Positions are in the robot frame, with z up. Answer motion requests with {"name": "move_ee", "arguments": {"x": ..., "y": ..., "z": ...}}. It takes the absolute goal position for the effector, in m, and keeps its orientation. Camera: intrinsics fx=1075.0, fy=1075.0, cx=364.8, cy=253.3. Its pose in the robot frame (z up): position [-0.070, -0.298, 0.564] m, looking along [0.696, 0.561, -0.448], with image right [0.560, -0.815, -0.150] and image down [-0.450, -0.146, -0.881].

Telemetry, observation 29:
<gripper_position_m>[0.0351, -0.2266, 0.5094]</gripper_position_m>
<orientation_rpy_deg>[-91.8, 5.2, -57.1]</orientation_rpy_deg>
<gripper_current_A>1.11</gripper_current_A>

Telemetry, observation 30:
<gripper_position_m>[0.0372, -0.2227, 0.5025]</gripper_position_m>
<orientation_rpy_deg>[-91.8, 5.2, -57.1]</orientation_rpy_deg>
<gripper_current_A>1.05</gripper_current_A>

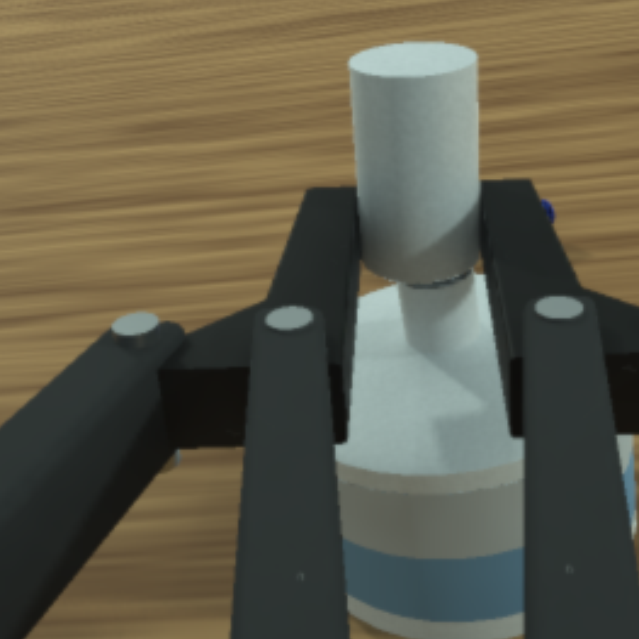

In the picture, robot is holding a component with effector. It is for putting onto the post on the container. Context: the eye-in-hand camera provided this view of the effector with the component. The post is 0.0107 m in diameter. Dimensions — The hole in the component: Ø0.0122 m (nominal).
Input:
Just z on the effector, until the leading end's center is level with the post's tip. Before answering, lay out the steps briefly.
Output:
Now at [0.0372, -0.2227, 0.5025]
Move by [0.0000, 0.0000, -0.0028]
x: 0.0372 + 0.0000 = 0.0372
y: -0.2227 + 0.0000 = -0.2227
z: 0.5025 - 0.0028 = 0.4997
=> {"name": "move_ee", "arguments": {"x": 0.0372, "y": -0.2227, "z": 0.4997}}
